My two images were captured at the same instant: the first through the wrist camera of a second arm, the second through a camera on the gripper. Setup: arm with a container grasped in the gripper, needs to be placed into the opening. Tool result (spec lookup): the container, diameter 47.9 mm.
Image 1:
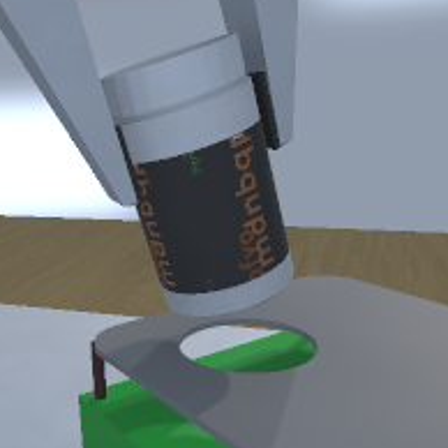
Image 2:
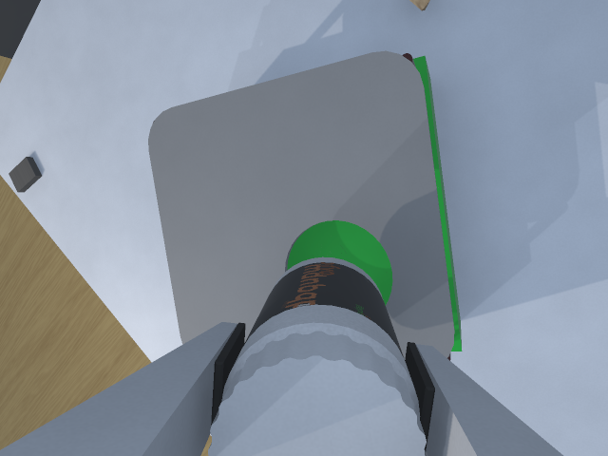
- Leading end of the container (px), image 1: [229, 288]
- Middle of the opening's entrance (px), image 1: [246, 343]
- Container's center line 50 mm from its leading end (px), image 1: [194, 158]
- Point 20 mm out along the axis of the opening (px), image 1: [248, 291]
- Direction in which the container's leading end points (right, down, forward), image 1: [0.30, 0.86, 0.41]
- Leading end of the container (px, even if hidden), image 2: [325, 313]
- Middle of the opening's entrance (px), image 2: [336, 275]
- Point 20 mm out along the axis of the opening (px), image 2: [322, 286]
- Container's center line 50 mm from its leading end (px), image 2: [321, 375]
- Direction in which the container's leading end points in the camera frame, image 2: [0.08, -0.15, 0.99]
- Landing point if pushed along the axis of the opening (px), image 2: [337, 300]
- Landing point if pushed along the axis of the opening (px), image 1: [229, 332]
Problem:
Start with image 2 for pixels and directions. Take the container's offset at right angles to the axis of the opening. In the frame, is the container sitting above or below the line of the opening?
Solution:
Below
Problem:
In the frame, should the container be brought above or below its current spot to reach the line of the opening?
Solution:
Above
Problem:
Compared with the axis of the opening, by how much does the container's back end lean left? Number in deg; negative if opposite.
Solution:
-16
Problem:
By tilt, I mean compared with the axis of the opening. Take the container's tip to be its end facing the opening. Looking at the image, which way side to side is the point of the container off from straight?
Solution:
Left
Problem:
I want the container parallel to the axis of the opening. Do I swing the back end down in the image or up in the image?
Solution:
Up
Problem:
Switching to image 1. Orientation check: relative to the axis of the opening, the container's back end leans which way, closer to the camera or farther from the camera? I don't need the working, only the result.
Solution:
Closer
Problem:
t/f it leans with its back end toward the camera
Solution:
true
